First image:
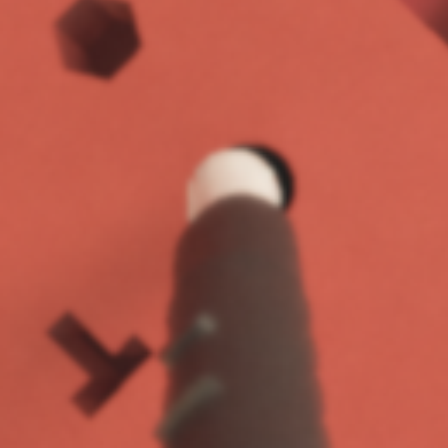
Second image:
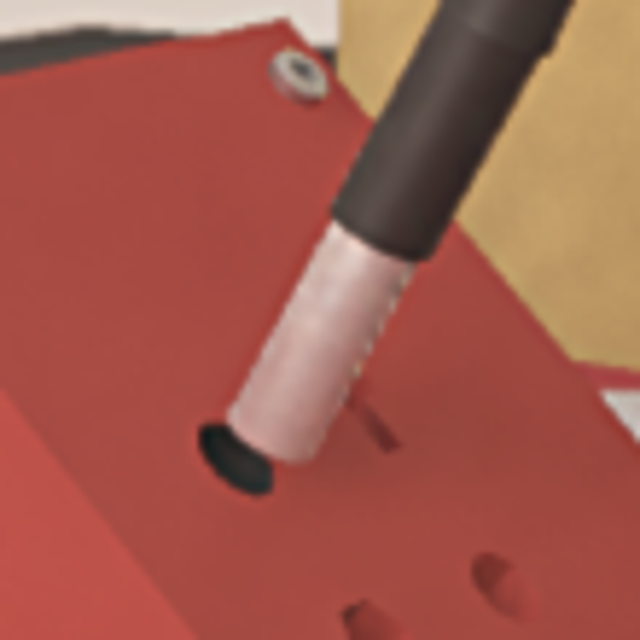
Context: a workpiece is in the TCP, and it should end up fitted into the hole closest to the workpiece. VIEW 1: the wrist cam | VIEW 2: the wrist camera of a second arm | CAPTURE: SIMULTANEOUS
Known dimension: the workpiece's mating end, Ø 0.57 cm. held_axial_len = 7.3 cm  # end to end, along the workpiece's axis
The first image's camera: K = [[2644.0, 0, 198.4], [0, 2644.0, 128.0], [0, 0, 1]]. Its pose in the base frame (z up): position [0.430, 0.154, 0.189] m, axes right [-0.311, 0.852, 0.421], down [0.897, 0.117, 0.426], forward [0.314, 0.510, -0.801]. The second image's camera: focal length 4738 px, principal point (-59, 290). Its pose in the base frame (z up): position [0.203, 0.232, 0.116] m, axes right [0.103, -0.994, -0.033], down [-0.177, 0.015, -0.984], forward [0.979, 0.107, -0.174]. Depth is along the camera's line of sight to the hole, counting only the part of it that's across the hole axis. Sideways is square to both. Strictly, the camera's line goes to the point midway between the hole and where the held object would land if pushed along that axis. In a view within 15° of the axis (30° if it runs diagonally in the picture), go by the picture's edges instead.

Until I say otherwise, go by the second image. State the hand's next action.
Swing the workpiece's rear end 14 degrees to the right and 12 degrees toward the viewer, pivoting on its leading end. Shift the workpiece 0.7 mm to the left and 1.0 mm toward the viewer. Then guide it straight in.
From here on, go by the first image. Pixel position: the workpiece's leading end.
(232, 193)
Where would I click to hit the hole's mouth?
(251, 187)
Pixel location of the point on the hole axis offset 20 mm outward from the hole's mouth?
(218, 162)
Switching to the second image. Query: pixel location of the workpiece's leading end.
(269, 439)
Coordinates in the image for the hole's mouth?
(235, 458)
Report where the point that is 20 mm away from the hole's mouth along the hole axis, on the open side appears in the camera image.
(434, 248)
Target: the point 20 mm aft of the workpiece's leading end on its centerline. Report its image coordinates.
(420, 159)
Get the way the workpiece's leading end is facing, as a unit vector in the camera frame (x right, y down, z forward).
[-0.43, 0.85, 0.32]
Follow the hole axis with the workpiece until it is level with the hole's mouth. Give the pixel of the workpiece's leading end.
(249, 459)
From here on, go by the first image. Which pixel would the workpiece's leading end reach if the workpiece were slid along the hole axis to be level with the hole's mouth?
(235, 195)
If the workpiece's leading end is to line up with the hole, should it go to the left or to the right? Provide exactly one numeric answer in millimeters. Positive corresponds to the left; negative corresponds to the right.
-1.1
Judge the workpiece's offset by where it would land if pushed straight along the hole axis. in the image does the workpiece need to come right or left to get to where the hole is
right
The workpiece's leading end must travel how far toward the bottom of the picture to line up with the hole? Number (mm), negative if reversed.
-0.5
